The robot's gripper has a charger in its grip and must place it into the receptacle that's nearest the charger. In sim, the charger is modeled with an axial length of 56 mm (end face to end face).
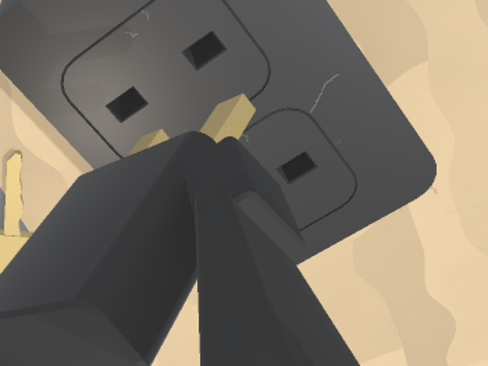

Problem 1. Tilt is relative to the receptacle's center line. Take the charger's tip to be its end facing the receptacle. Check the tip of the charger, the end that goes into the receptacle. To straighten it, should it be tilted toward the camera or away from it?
Away from it
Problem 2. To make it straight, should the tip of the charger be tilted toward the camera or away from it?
The tip should be tilted 4° away from the camera.
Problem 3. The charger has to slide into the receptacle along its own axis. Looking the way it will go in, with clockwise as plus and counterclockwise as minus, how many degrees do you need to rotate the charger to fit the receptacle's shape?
+3°
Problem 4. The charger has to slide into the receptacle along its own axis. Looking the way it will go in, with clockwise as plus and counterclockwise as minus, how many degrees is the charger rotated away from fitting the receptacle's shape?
-3°
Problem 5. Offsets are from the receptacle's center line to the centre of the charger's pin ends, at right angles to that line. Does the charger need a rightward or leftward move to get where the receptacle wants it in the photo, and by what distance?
Leftward, 4.0 mm
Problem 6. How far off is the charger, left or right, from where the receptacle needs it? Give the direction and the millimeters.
4.0 mm right
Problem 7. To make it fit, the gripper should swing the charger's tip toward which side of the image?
Left
